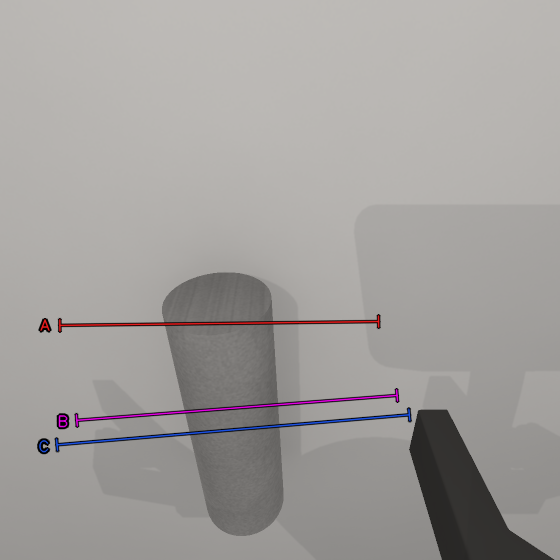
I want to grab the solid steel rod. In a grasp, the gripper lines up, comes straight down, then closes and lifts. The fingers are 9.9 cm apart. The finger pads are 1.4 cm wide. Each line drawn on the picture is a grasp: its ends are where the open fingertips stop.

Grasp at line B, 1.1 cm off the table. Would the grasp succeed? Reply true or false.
true

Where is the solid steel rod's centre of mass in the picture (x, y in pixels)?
(233, 415)
